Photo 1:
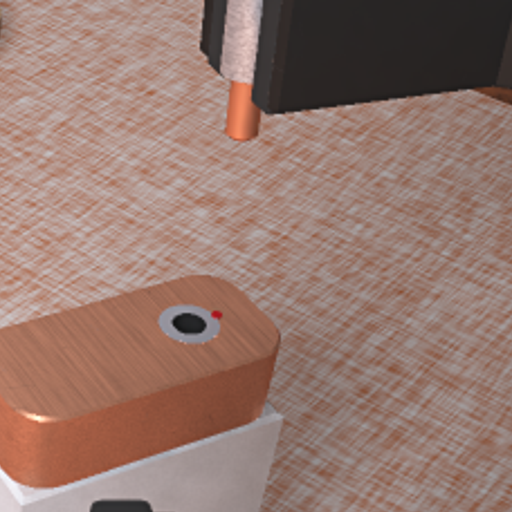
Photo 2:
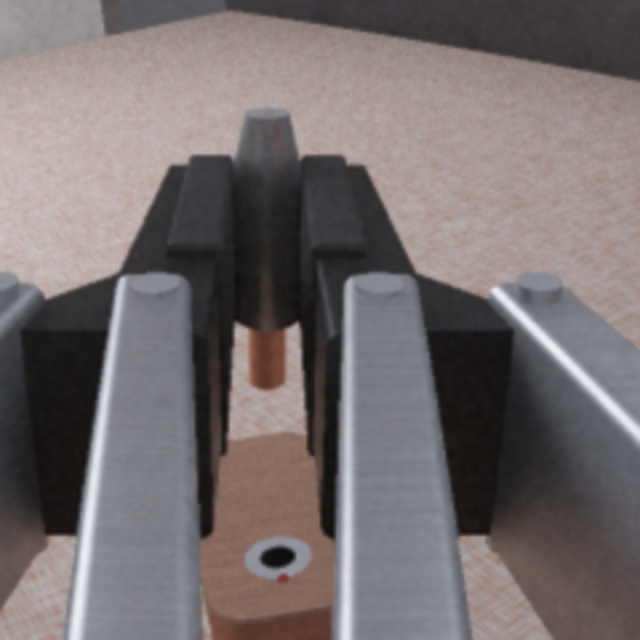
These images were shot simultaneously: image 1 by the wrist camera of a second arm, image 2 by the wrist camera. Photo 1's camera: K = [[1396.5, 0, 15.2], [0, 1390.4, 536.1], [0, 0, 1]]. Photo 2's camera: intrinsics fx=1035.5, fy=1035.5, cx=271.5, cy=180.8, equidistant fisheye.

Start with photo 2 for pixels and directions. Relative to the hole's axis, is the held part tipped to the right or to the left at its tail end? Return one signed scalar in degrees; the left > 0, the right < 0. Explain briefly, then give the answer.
Tip at [267, 385]
30 mm back along its center line: [267, 190]
If it were straight, that would be at [242, 191]
The difference has a component of 24.7 px to the right
At about 7.4 px/mm, that's 24.7 / 7.4 = 3.3 mm
Its tail end leans asin(3.3 / 30) = 6° that way, so its tip points to the left
Final answer: -6
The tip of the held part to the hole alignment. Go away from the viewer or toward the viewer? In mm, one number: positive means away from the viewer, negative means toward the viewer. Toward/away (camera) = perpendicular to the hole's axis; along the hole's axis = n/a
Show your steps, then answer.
Photo 2: tip at [267, 385], hole at [277, 557]
Photo 1: tip at [241, 136], hole at [189, 324]
Let g be the gap along the axis, d the offset away from photo 2's camera, and s the offset to the right in photo 2
s ≈ 2.0 mm
In photo 2 it looks 25.2 mm out along the axis: 0.78 g + 0.63 d = 25.2
In photo 1 it looks 31.4 mm out along the axis: 0.8 g - 0.35 d + 0.49 s = 31.4
Solving: g = 36.0 mm, d = -4.6 mm
Final answer: 4.6
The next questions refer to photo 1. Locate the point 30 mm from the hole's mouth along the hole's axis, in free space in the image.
[215, 180]
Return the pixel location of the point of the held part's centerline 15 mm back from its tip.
[252, 47]
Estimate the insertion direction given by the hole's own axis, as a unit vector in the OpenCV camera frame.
[-0.06, 0.68, 0.73]
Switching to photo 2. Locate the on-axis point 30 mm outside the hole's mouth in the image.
[256, 406]
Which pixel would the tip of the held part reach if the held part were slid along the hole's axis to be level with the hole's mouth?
[292, 573]
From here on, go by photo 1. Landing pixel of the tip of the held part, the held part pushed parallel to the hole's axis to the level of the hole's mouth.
[206, 312]
